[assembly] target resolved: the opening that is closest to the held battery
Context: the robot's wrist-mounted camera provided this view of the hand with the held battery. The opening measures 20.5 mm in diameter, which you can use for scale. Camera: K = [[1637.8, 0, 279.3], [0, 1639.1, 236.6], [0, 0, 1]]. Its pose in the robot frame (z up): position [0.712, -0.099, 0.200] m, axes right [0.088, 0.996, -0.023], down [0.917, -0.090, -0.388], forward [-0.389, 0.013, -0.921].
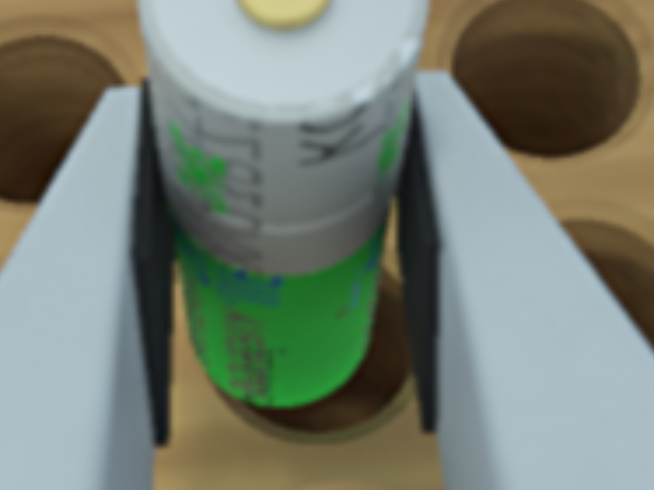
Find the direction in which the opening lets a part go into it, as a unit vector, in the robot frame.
[0.00, 0.00, -1.00]
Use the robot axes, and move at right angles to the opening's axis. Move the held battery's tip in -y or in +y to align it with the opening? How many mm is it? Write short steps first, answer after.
Move right ≈ 3.7 mm, along [0.06, 1.00, 0.00]
Move away from the camera ≈ -0.7 mm, along [-1.00, 0.06, 0.00]
y: 3.7 × 1.0 + -0.7 × 0.06 = 3.7 mm
=> 3.7 mm +y
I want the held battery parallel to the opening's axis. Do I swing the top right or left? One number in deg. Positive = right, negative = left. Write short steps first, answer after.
Bottom at [278, 318]
50 mm back along its center line: [282, 94]
If it were straight, that would be at [262, 78]
The difference has a component of 19.2 px right
At about 14.04 px/mm, that's 19.2 / 14.04 = 1.4 mm
Its top leans asin(1.4 / 50) = 2° that way, so its bottom points left
=> -2
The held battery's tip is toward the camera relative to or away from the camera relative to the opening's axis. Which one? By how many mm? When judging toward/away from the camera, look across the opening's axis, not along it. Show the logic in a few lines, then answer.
Bottom at [278, 318], opening at [316, 330]
Gap along the axis ≈ 1.9 mm
Pushed straight in, it lands at [279, 325]
Its miss has a component of 6.7 px away from the camera
Scale that way ≈ 9.39 px/mm
Offset = 6.7 / 9.39 = 0.7 mm
=> 0.7 mm away
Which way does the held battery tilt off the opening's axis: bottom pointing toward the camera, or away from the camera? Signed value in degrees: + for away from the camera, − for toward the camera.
2
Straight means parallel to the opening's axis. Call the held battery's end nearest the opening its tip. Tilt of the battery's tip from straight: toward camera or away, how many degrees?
Away, 2°
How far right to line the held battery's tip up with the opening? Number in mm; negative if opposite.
3.7
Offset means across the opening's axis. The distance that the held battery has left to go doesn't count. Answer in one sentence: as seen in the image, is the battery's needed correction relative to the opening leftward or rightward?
Its needed correction is rightward.
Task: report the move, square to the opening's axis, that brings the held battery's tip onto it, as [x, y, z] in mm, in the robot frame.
[0.9, 3.7, 0.0]
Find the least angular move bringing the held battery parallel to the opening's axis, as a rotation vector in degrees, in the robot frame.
[1, -2, 0]
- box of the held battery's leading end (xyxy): [187, 233, 370, 407]
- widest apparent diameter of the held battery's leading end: 183 px
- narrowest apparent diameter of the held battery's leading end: 173 px
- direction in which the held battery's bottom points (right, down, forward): [0.00, 0.36, 0.93]
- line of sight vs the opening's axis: 20°
